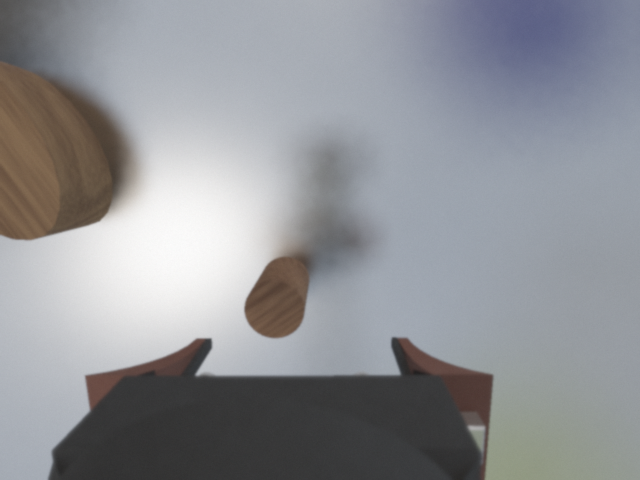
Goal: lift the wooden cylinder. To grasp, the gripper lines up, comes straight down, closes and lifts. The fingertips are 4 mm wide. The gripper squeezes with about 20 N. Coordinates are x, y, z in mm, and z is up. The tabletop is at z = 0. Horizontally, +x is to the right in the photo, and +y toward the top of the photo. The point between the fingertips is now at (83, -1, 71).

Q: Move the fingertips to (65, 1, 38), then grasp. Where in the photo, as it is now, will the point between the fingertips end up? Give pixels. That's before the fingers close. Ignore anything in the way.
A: (267, 304)

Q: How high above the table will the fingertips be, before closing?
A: 38 mm

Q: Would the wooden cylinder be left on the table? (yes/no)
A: no

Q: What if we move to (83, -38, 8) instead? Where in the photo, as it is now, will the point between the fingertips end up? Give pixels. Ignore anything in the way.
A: (309, 352)

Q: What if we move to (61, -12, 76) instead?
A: (239, 377)
